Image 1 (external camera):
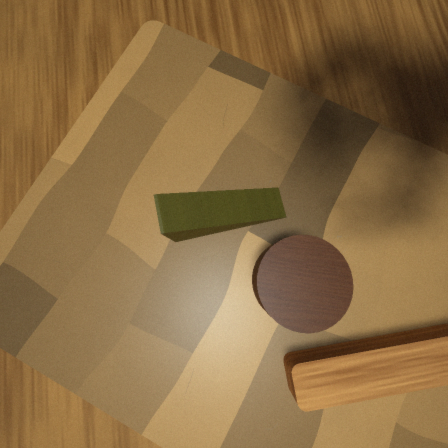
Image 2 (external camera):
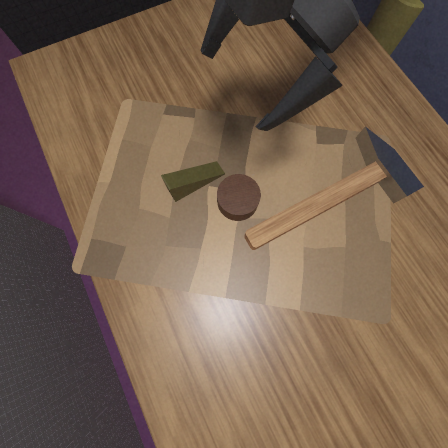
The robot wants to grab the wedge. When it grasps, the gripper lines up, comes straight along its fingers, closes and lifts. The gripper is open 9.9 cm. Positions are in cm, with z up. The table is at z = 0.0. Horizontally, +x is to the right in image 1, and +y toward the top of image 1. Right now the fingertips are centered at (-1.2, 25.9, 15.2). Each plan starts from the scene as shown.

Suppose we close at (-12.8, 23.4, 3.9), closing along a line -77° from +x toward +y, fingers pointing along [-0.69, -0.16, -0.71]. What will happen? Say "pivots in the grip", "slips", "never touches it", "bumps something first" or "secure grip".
secure grip

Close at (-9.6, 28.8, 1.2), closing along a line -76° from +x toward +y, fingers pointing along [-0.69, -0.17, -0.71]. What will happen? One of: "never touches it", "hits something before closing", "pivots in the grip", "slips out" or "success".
hits something before closing

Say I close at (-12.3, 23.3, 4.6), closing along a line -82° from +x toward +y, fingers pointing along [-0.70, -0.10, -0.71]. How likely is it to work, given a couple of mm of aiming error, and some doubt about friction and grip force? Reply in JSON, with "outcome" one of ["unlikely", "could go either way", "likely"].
{"outcome": "could go either way"}

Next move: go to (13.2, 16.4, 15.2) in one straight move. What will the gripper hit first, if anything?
Nothing

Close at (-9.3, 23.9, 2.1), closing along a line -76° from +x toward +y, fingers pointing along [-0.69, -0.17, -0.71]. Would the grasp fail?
No

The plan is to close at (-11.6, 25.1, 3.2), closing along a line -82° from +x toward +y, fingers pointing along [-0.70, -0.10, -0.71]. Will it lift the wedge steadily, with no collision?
Yes

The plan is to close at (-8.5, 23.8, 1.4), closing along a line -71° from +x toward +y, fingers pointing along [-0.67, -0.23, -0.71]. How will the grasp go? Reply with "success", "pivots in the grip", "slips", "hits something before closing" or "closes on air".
hits something before closing

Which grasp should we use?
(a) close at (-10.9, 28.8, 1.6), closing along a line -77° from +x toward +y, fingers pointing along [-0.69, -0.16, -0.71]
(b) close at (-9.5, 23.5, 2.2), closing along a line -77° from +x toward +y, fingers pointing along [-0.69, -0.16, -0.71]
(b)
